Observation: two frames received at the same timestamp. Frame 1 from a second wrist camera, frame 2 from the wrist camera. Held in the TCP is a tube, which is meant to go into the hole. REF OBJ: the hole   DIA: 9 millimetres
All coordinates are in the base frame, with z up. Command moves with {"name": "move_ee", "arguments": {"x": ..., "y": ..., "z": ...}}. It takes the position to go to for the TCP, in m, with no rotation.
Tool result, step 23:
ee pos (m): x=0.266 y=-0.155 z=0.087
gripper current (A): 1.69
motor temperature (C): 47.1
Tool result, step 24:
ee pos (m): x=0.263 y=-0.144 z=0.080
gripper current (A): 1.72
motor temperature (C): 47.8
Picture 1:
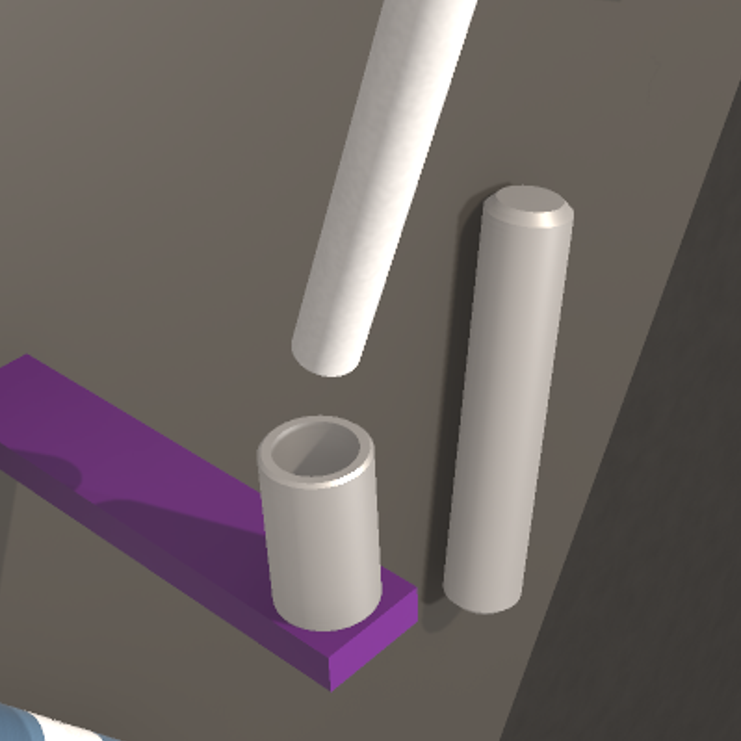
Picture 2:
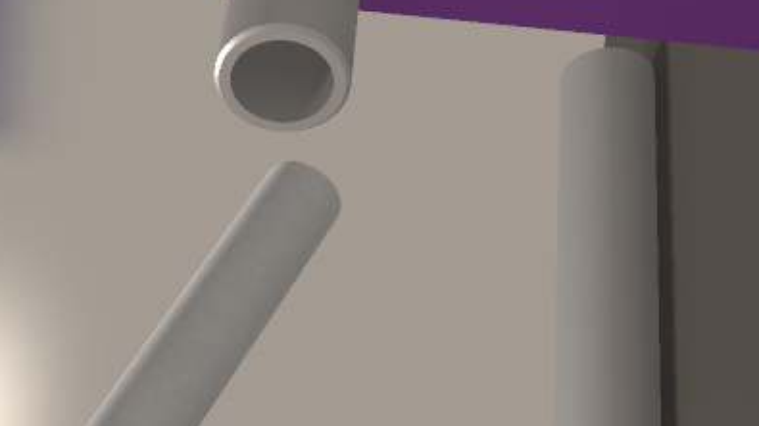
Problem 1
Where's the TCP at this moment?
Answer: x=0.263 y=-0.144 z=0.080
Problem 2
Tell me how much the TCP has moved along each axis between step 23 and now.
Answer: x=-0.003 y=0.011 z=-0.007
